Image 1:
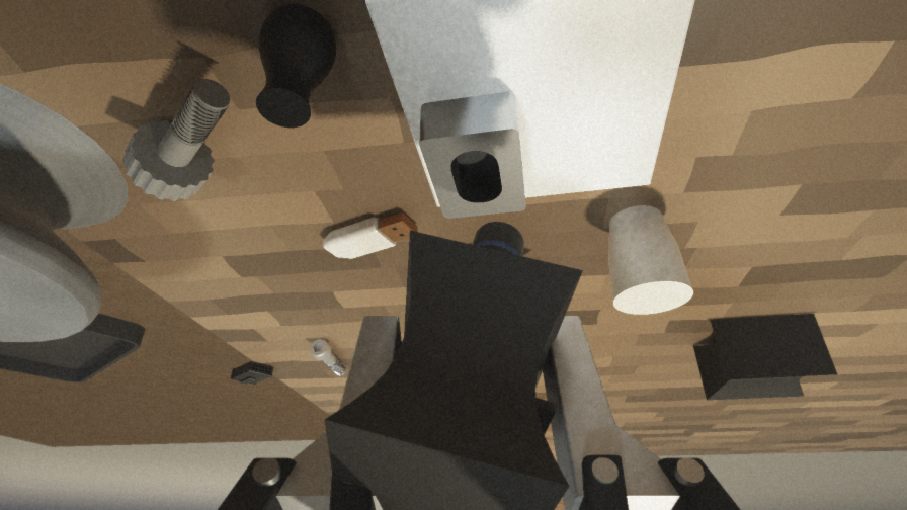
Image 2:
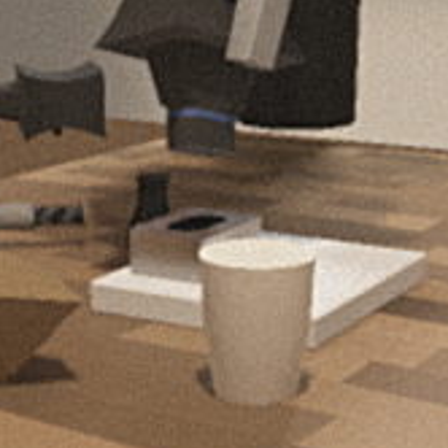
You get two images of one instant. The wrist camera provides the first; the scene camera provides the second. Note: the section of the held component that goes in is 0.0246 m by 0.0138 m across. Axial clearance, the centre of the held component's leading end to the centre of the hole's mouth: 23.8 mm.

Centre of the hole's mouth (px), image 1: (477,178)
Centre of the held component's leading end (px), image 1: (496,253)
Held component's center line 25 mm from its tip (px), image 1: (480,320)
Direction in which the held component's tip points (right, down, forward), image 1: [0.22, -0.66, 0.71]
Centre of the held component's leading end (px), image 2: (200,151)
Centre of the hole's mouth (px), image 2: (196,222)
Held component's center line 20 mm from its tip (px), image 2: (201,85)
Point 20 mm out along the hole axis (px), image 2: (196,159)
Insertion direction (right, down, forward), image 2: [0.01, 0.94, 0.34]
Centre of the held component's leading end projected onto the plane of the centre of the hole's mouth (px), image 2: (200,227)
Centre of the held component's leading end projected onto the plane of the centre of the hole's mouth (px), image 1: (493,186)
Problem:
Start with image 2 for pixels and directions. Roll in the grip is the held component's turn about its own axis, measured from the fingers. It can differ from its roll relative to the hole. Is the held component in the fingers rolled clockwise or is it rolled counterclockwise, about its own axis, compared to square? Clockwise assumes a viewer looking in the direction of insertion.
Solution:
Clockwise
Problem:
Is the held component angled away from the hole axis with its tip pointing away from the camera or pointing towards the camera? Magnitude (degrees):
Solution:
21 degrees towards
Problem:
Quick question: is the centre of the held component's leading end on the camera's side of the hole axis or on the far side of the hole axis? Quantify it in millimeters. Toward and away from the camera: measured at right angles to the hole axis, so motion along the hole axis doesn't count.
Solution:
6.2 mm to the camera's side
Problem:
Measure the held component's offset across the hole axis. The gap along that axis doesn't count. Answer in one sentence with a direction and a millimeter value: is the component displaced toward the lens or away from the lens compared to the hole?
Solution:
It is displaced 6.2 mm toward the lens.
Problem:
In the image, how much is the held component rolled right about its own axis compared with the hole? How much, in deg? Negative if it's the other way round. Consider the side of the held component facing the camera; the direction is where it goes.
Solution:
-14
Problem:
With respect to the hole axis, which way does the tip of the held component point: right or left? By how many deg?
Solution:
1 degree left
